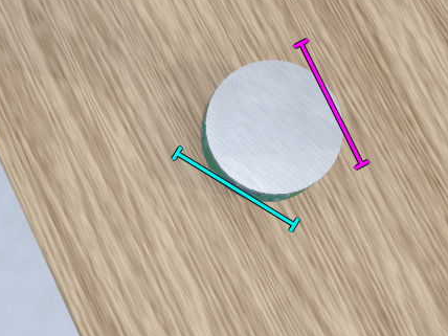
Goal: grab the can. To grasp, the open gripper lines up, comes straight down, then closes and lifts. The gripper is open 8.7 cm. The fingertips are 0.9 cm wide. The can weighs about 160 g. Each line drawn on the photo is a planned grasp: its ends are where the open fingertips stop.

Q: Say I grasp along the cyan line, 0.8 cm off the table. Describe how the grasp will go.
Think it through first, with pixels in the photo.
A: Open fingertips: [177, 153] and [294, 224]
Way in: clear.
The fingers overlap it by 2.7 cm from their tips.
They meet a corner or a slope.
That's too steep for friction to hold.
Answer: It slips out as the fingers close.
